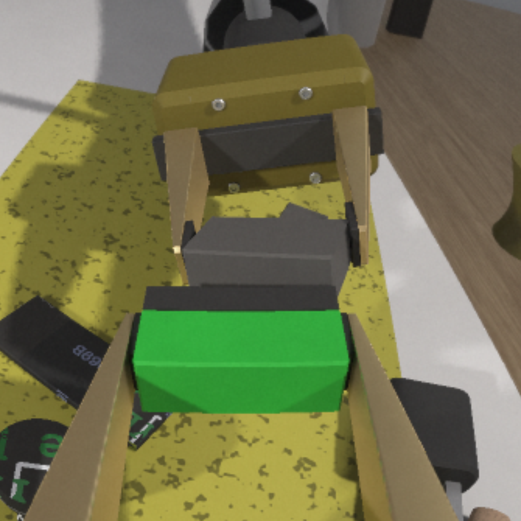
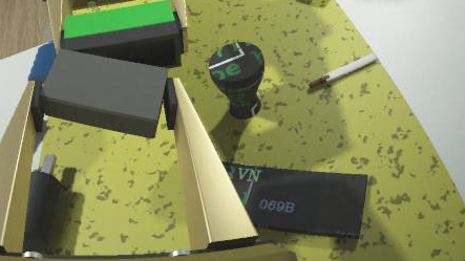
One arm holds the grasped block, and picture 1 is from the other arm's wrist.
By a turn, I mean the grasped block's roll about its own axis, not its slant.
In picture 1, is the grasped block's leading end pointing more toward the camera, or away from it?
Toward
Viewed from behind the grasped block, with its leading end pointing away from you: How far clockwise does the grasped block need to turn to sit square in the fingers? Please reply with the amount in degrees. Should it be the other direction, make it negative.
2
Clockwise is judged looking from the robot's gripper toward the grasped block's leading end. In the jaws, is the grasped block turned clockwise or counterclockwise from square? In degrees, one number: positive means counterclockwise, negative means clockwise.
2
